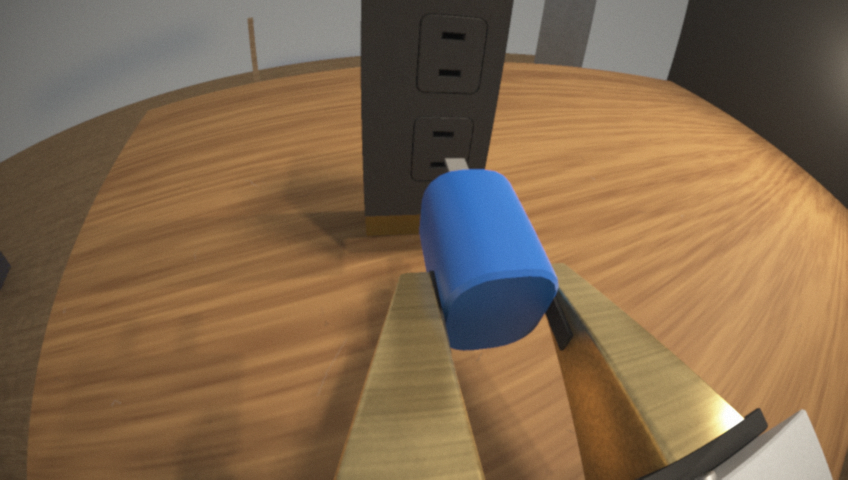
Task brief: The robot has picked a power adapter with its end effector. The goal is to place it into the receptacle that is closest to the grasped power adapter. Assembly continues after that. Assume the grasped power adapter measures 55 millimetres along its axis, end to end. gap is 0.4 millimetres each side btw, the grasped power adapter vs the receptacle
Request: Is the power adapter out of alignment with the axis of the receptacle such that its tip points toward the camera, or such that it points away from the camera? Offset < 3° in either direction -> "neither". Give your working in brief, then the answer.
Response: If it were straight, the power adapter would be seen about 35° from end-on
It's seen about 37° from end-on
Its rear end leans 37 - 35 = 2° away from the camera, so its tip points toward the camera
=> neither

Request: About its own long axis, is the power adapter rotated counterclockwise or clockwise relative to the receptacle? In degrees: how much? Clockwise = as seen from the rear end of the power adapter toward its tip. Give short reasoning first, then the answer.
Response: Across its tip, its midline runs from (442, 176) to (461, 176)
Matched to the receptacle, that would run from (442, 176) to (461, 176)
So it's rolled about 0°
=> 0°

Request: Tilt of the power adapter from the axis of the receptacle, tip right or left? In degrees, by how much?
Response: Right, 1°

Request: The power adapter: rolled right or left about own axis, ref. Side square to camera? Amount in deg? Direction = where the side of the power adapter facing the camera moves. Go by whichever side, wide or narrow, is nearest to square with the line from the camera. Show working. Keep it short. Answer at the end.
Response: Across its tip, its midline runs from (442, 176) to (461, 176)
Square to the camera, that would run from (442, 179) to (460, 173)
So it's rolled about 22° right
=> Right, 22°

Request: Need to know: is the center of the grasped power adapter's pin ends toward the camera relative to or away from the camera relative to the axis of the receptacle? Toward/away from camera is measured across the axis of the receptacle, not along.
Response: Away

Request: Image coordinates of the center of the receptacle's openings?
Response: (441, 150)

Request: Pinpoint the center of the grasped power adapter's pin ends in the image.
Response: (451, 176)

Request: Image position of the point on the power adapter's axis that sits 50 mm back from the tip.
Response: (492, 299)

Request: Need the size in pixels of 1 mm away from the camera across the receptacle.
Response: 2.3

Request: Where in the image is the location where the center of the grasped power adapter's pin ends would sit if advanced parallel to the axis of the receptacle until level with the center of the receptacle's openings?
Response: (443, 153)
